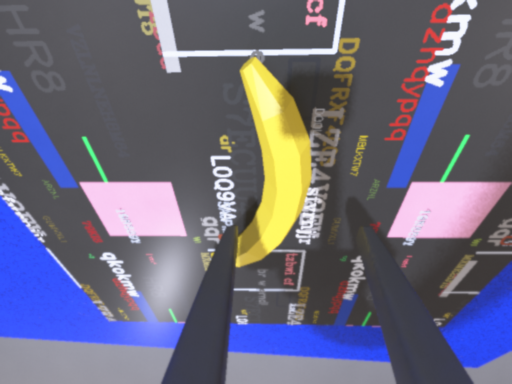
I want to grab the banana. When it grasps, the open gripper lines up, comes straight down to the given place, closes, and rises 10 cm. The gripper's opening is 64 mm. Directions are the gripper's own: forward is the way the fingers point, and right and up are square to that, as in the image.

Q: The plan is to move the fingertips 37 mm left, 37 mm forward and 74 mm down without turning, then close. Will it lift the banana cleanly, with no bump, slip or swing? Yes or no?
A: No

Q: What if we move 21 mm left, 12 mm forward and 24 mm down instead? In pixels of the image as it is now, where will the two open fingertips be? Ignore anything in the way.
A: [208, 240] and [310, 241]

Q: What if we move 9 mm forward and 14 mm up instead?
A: [237, 201] and [359, 201]
